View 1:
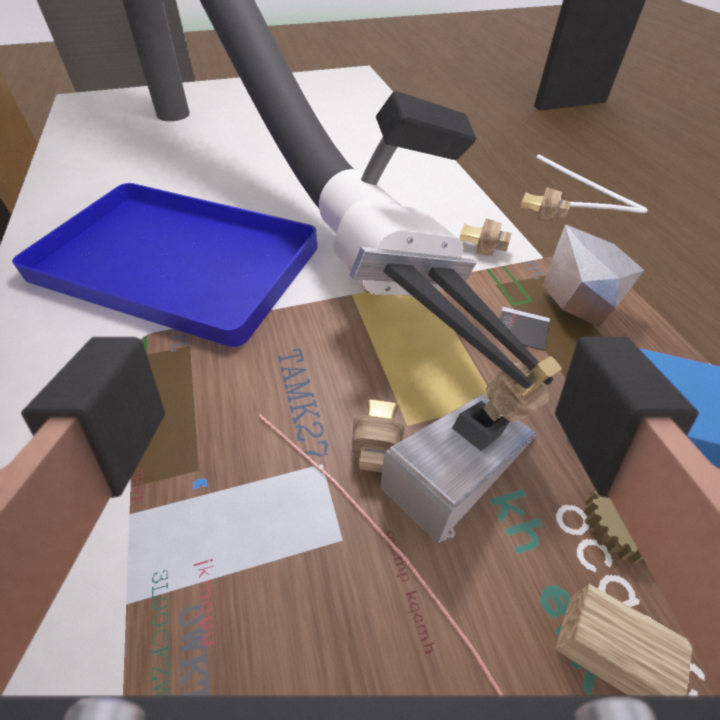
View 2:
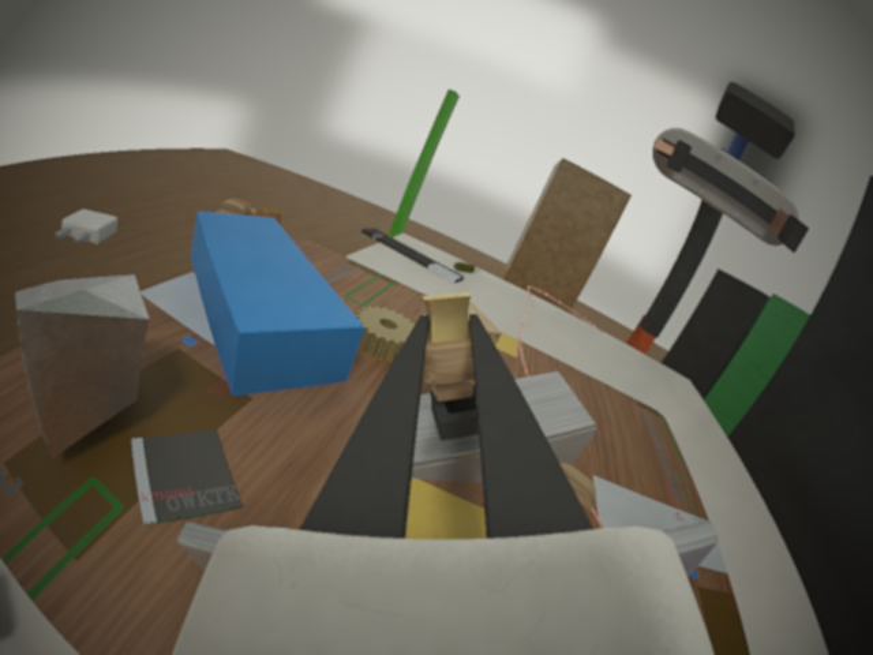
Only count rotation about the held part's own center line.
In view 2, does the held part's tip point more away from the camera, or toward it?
Away
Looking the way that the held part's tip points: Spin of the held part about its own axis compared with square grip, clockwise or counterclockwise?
Counterclockwise
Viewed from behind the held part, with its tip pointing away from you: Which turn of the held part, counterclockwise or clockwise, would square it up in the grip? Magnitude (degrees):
Clockwise, 13 deg
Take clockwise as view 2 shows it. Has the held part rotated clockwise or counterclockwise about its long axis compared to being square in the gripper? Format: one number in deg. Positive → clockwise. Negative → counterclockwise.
-13
